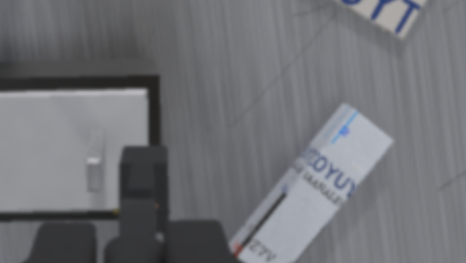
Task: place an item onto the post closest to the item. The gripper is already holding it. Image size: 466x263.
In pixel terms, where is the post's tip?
(94, 176)
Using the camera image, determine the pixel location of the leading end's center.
(145, 177)
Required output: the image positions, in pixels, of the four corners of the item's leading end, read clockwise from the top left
(122, 145), (167, 145), (169, 209), (124, 209)
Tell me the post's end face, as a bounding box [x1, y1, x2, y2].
[87, 160, 100, 191]
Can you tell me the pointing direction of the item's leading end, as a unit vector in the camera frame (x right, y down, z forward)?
[0.06, 0.02, 1.00]
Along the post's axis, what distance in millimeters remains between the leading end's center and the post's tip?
Hard to tell when looking along the axis: roughly 0 to 22 mm. A side view would settle it.
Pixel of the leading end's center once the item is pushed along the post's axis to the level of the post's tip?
(145, 175)
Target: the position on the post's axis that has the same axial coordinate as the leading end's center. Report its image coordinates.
(93, 178)
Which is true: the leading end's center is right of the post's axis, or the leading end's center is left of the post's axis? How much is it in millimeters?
12 mm right
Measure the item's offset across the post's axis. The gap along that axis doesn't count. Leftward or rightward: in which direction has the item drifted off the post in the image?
Rightward
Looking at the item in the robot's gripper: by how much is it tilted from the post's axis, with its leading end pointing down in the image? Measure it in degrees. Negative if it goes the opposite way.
1
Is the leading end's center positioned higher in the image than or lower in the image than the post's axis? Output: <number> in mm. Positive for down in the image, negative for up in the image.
0
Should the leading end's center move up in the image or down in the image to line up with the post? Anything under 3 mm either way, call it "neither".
neither
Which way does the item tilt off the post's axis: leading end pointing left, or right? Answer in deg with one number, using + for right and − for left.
3
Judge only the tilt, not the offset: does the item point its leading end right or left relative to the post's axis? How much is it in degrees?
3 deg right
